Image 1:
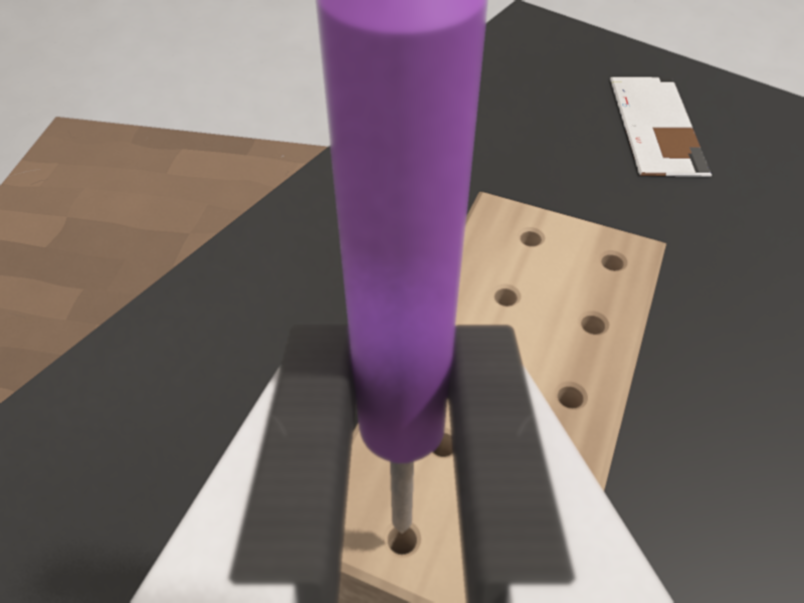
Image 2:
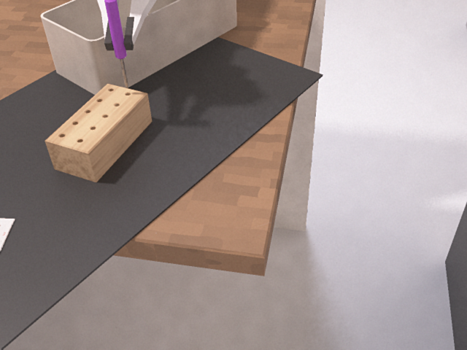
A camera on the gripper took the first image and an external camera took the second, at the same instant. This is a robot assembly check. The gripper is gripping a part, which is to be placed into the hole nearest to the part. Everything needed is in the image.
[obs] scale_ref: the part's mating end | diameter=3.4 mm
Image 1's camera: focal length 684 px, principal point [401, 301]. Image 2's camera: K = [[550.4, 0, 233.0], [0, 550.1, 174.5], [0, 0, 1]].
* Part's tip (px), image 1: [401, 531]
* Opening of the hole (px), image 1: [402, 538]
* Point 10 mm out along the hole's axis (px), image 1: [402, 516]
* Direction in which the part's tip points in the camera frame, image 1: [0.00, 0.63, 0.78]
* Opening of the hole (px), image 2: [128, 93]
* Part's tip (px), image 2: [127, 88]
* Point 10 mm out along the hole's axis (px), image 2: [126, 85]
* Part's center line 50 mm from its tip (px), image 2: [118, 44]
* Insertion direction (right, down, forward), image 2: [0.03, 0.74, 0.67]
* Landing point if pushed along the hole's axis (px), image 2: [128, 93]
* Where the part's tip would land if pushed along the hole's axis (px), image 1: [401, 543]

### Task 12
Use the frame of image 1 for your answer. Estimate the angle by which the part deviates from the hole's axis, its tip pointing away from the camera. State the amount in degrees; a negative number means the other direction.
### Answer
0

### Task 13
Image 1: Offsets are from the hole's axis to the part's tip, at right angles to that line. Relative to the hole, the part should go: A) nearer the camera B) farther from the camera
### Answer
B

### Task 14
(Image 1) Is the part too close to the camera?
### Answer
Yes.
